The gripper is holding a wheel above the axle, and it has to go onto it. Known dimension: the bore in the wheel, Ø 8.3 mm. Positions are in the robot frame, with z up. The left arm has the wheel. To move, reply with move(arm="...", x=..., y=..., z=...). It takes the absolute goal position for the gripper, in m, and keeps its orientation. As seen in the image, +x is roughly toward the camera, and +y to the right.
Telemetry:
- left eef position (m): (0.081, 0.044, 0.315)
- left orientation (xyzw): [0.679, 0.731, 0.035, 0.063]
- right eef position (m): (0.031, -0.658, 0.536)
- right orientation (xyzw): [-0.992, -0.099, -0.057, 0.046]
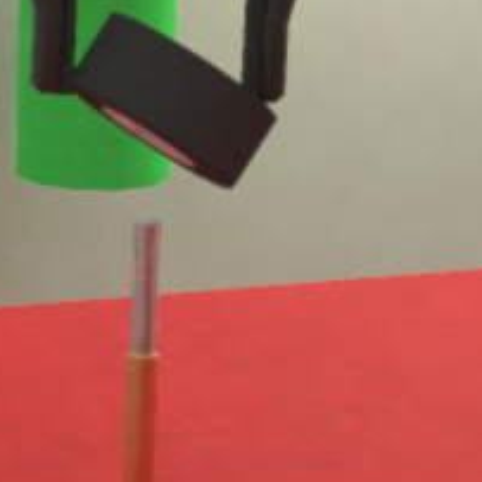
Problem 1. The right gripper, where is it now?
(0.031, -0.658, 0.536)

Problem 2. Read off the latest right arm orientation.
[-0.992, -0.099, -0.057, 0.046]
